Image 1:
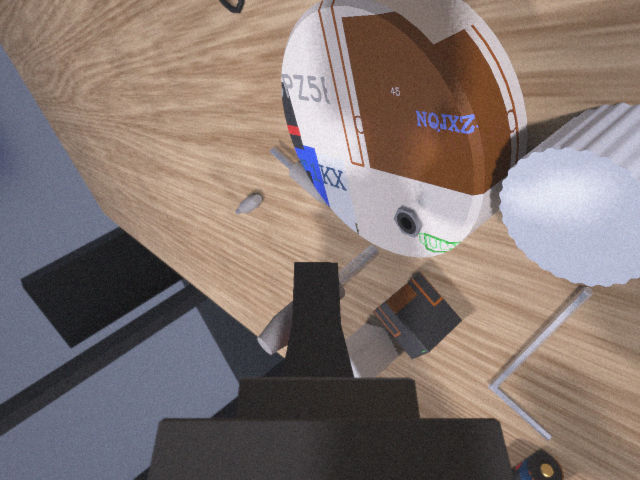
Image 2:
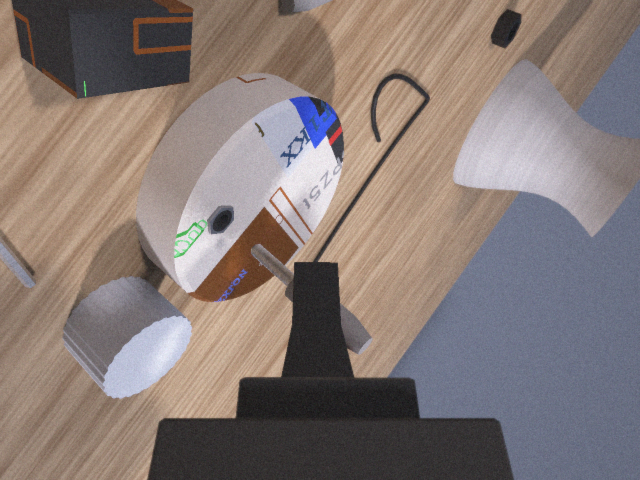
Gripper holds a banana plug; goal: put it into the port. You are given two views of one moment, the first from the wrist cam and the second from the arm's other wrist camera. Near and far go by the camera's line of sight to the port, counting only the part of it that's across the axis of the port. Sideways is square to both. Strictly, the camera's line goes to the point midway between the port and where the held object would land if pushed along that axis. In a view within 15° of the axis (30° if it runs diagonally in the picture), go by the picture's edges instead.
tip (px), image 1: (374, 249)
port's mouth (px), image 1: (406, 223)
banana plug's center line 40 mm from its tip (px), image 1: (276, 335)
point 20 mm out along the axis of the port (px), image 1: (361, 256)
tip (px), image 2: (254, 248)
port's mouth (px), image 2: (222, 220)
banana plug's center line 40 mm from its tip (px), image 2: (353, 335)
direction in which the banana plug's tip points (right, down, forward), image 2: [-0.71, -0.57, 0.42]
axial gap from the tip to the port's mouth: 15.2 mm
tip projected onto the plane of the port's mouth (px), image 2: (220, 222)
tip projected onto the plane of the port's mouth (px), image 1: (408, 224)
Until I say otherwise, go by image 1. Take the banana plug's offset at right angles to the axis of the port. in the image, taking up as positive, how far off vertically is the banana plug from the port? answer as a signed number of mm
-0.7 mm
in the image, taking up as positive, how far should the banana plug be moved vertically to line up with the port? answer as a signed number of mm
+0.7 mm
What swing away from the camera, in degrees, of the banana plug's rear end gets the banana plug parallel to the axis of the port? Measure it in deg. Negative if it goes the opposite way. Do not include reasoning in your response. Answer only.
1
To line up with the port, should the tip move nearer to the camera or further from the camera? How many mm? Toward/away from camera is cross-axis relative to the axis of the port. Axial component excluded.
further, 0.3 mm
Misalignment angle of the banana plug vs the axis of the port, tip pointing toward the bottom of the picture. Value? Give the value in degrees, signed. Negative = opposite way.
-4
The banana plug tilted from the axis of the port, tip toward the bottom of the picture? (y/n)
no
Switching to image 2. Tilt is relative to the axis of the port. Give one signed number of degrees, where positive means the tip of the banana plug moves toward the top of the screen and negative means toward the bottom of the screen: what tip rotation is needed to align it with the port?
-3
